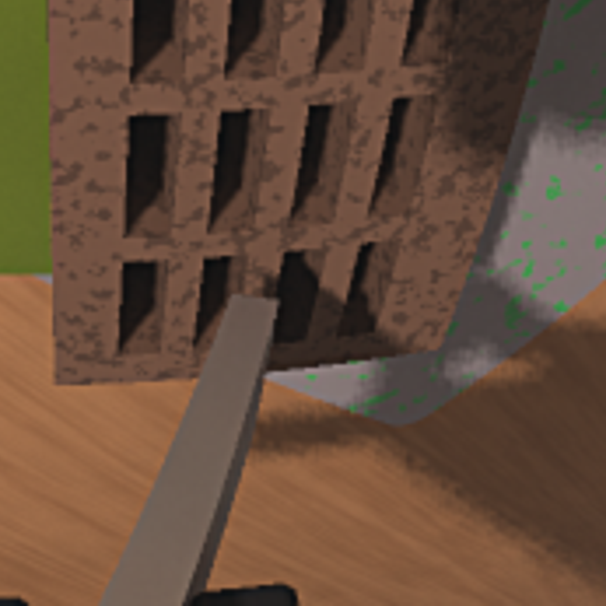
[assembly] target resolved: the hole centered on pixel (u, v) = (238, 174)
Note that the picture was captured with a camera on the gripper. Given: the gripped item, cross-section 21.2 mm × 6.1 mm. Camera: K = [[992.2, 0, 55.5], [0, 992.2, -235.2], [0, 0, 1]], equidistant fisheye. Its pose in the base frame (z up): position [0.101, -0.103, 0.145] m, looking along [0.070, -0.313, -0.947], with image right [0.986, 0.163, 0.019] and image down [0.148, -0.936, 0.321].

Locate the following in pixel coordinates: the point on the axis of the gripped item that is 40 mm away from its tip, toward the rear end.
(176, 555)
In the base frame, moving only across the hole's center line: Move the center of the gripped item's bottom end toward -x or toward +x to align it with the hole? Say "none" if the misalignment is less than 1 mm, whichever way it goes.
-x
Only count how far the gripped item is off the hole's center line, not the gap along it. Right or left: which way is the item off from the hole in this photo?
It's off to the left.
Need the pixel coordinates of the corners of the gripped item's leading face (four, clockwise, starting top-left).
(232, 292), (279, 299), (254, 430), (210, 423)
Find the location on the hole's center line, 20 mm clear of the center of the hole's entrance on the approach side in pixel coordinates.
(267, 290)
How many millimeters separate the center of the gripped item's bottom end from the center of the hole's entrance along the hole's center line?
13.4 mm
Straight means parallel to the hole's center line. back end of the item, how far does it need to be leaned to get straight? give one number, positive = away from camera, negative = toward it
+26°
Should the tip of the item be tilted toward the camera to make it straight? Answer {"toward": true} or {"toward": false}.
{"toward": true}
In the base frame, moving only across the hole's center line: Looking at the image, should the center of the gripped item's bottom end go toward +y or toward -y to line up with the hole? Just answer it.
+y
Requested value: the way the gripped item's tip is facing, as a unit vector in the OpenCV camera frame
[0.32, 0.06, 0.94]
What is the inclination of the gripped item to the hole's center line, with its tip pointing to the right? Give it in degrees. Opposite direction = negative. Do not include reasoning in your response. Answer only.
14
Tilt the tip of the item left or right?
Left
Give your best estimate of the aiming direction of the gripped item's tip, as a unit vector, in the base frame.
[0.39, -0.30, -0.87]
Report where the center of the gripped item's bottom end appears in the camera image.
(244, 364)
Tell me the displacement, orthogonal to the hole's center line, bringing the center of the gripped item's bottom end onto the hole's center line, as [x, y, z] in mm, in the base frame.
[-5.0, 22.6, 0.0]
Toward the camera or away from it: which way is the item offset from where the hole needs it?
Away
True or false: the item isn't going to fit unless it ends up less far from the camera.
True
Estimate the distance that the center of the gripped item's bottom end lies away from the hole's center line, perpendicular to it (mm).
23.1 mm
